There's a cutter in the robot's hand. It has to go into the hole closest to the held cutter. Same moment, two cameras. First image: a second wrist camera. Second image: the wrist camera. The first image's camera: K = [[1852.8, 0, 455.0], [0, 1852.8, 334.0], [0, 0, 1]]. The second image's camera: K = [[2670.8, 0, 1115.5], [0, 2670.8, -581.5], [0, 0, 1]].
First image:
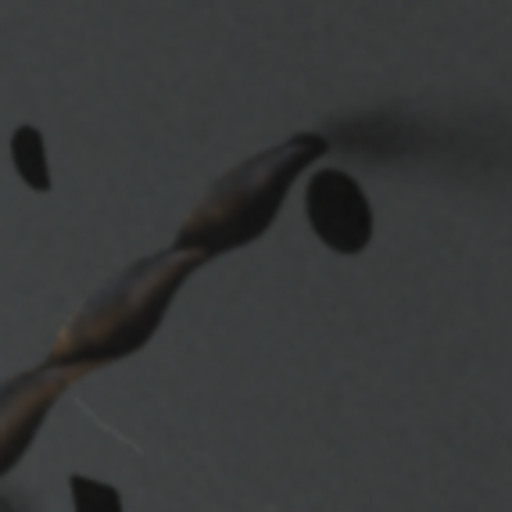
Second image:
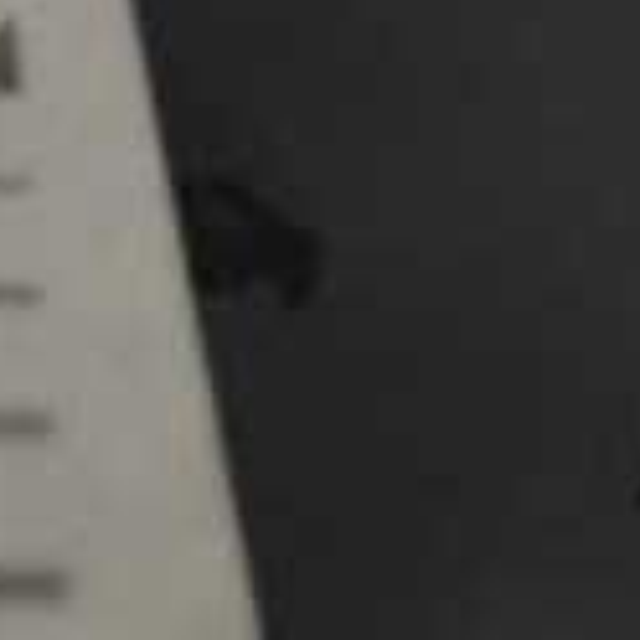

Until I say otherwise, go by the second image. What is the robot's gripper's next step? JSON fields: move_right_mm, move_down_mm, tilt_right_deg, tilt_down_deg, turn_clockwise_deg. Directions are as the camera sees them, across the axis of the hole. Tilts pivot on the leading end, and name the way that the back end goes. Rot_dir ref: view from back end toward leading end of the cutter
{"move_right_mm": -4.4, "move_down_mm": -1.7, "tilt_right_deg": 17, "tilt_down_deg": 10, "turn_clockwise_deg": 0}
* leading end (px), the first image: (307, 145)
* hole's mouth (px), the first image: (338, 211)
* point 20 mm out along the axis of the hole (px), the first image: (92, 321)
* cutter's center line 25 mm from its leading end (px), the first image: (14, 413)
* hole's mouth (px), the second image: (211, 235)
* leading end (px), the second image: (301, 270)
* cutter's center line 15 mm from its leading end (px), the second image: (210, 239)
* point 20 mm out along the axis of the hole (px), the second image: (205, 267)
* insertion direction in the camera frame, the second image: [-0.30, 0.22, 0.93]
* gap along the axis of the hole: 2 mm
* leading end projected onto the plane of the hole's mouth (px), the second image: (300, 267)
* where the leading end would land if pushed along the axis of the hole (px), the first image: (325, 138)

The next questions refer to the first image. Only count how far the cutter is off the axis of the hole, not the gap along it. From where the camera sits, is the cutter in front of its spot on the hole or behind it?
in front

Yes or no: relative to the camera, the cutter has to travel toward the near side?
No

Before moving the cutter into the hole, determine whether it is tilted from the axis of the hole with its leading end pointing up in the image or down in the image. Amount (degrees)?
up, 17 degrees

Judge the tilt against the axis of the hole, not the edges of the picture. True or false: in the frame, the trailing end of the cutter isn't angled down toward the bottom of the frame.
False
